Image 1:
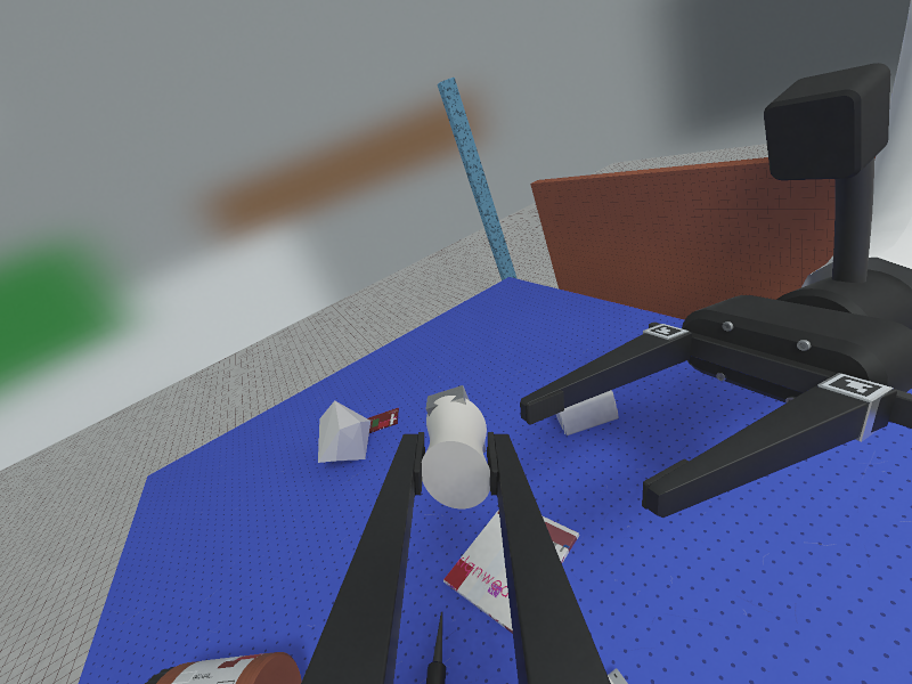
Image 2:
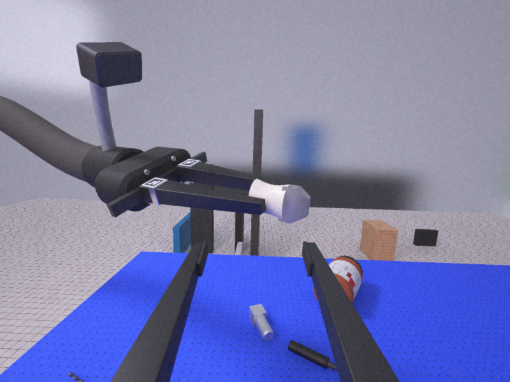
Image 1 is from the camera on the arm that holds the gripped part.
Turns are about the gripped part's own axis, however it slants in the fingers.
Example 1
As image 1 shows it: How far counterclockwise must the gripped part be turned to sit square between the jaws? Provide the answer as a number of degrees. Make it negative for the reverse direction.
-20
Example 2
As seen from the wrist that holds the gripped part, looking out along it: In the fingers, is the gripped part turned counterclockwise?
yes
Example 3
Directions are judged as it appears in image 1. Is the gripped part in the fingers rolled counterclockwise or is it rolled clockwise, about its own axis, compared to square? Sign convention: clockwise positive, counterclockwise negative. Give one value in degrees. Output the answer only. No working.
-20
